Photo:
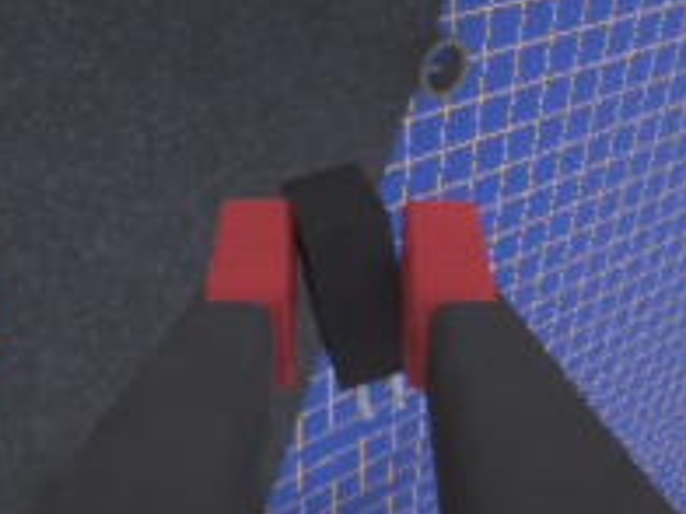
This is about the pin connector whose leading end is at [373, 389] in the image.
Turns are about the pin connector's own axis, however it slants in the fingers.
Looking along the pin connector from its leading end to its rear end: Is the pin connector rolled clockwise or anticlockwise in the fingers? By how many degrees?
Clockwise, 13°
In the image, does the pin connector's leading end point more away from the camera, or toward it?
Away
